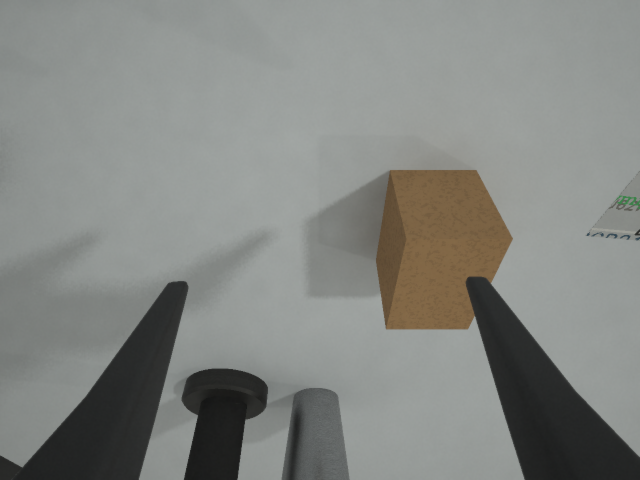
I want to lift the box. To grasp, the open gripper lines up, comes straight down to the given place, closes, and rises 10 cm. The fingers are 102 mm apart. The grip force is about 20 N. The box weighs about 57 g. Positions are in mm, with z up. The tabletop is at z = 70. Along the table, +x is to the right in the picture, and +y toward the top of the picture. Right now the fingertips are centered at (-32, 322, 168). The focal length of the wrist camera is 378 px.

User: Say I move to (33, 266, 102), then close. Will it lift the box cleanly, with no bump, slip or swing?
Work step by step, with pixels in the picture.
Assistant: Open fingertips: (346, 256) and (518, 253)
Their height above the table: 32 mm
Way in: clear.
The fingers overlap it by 26 mm from their tips.
Width at the pads: 50 mm
Once gripped, the pads press on it head-on.
Weight: about 57 g
Center of mass: (430, 252), 1 mm horizontally from the middle of where it's gripped
The pads can hold that.
Answer: Yes.

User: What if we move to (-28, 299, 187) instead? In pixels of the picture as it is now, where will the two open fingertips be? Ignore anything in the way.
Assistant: (201, 360) and (474, 357)

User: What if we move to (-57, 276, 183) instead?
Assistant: (144, 381) and (385, 378)

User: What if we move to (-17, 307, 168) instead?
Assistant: (234, 309) and (493, 305)

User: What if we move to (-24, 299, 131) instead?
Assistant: (234, 254) and (446, 250)
